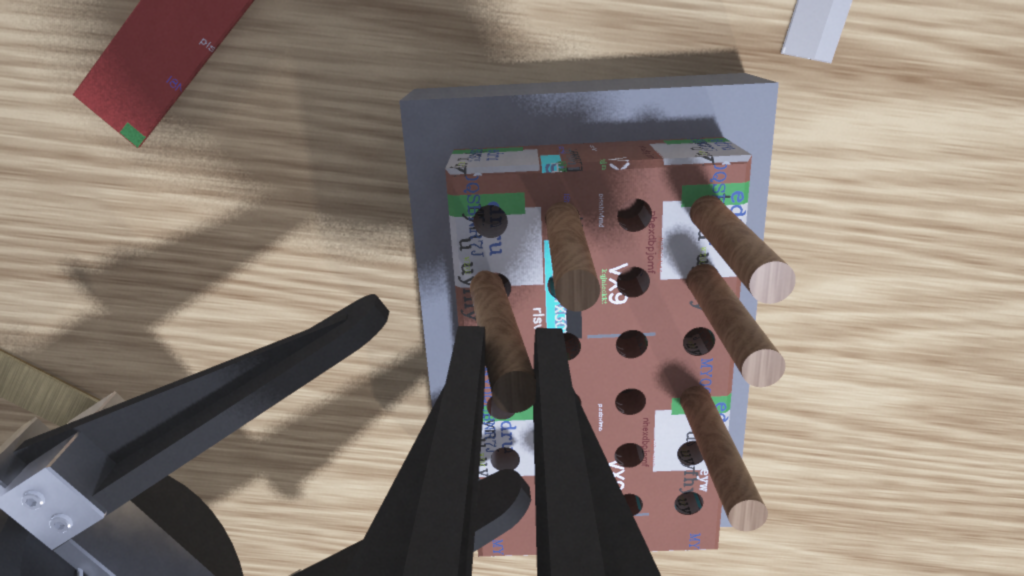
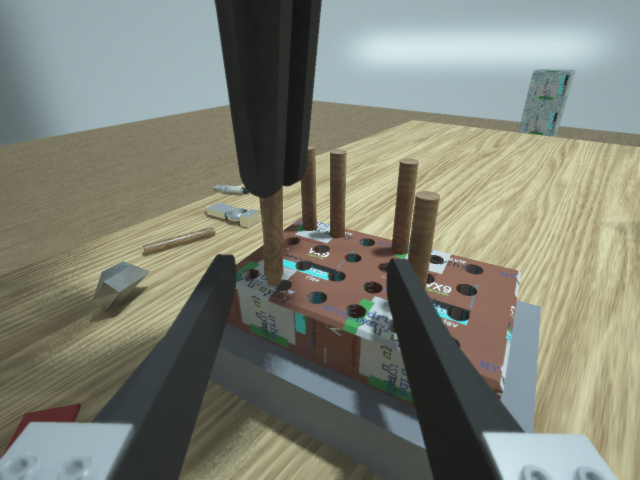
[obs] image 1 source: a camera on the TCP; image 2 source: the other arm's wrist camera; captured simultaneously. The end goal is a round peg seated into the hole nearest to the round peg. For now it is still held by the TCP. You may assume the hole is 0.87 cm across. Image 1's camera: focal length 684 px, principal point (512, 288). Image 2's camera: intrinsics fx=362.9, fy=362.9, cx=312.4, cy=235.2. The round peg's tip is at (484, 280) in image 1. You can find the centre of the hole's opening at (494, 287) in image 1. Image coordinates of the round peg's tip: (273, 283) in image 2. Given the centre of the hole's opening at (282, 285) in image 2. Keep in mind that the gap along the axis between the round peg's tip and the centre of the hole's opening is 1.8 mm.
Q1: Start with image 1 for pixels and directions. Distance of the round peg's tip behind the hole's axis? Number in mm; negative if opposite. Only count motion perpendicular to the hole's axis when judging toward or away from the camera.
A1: -2.5
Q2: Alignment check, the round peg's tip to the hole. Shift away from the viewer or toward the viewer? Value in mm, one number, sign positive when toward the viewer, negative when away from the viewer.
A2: -2.5
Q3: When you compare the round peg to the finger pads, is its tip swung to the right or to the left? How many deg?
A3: left, 8°
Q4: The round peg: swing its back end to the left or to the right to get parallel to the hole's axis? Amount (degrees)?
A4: left, 8°
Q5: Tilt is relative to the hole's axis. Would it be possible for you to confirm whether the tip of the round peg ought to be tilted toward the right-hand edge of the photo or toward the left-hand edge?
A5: It ought to be tilted toward the right-hand edge.
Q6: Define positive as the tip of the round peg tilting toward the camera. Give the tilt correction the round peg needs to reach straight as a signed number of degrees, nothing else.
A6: 3
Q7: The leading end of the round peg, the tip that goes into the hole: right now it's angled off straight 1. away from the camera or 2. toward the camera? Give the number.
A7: 1
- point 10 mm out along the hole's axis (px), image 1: (493, 303)
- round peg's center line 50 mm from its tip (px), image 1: (509, 368)
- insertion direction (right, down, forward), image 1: [0.01, -0.38, 0.93]
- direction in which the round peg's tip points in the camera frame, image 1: [-0.13, -0.34, 0.93]
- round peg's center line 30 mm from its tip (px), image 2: (272, 219)
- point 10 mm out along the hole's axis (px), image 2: (281, 266)
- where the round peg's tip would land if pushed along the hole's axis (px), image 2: (274, 286)
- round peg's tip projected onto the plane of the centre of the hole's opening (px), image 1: (484, 278)
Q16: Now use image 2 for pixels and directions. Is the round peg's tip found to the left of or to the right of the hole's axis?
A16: left
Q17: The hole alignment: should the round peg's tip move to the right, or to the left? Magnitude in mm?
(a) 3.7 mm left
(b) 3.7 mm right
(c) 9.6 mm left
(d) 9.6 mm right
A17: b
